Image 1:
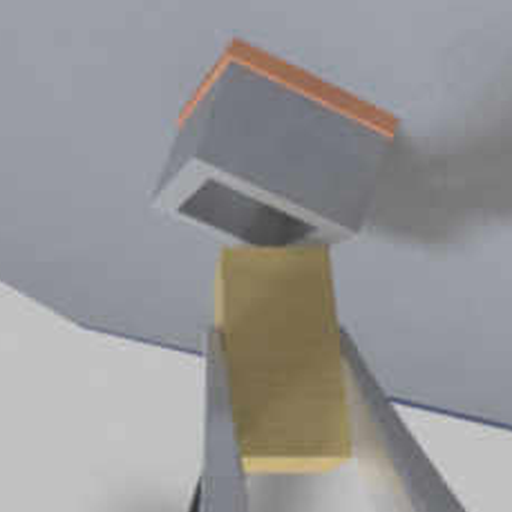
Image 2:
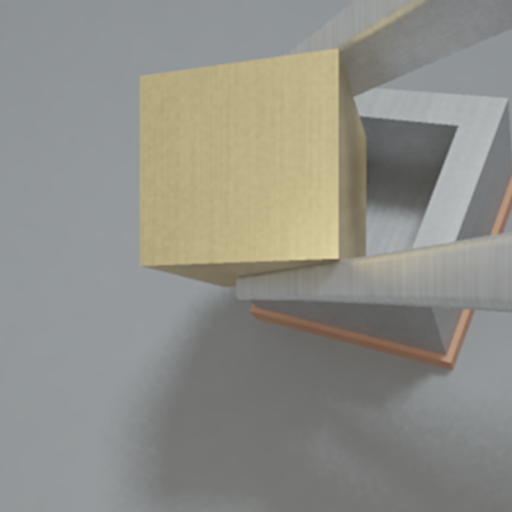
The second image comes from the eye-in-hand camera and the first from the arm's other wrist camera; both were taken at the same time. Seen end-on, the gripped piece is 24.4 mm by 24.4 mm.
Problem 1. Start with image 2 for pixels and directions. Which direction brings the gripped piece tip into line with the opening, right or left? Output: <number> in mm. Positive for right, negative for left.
+11.7
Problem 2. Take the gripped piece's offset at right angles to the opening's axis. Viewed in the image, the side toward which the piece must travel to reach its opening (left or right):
Right
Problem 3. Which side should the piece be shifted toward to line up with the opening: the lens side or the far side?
the far side
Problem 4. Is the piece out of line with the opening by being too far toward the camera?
Yes
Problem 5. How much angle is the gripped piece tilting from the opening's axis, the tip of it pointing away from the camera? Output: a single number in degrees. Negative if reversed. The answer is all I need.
+21
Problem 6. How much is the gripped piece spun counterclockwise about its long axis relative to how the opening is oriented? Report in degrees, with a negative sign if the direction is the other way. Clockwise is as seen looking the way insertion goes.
+17
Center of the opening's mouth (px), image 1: (243, 218)
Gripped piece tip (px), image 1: (267, 268)
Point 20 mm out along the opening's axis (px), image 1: (216, 297)
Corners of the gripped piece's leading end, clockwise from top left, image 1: (220, 247), (328, 247), (308, 286), (213, 286)
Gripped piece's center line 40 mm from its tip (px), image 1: (279, 439)
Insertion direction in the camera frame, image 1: [0.34, -0.89, 0.31]
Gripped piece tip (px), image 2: (292, 215)
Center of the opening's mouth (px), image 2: (354, 183)
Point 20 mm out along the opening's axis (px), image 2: (330, 119)
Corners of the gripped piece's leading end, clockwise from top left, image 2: (223, 151), (366, 138), (366, 283), (223, 286)
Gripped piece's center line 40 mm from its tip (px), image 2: (243, 171)
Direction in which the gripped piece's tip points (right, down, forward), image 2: [0.40, 0.00, 0.92]
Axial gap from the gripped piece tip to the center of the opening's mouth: 6.7 mm
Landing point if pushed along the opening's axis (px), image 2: (301, 232)
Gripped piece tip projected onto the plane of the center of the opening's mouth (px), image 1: (275, 243)
